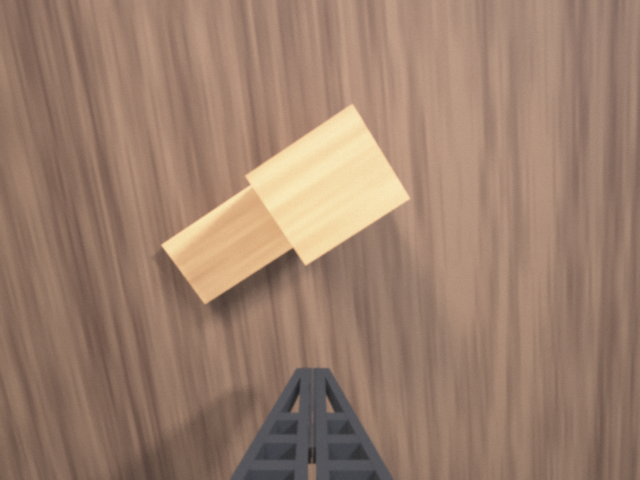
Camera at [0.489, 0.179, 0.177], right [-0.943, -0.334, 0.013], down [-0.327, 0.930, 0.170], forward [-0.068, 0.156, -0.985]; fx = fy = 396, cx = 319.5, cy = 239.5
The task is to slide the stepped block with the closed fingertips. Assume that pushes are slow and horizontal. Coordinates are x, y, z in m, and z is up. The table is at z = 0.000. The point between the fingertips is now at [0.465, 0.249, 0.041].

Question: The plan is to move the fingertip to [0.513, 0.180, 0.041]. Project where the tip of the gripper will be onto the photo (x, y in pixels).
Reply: [245, 148]

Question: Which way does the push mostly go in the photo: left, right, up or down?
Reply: up

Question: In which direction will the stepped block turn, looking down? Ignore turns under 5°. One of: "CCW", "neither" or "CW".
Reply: CW
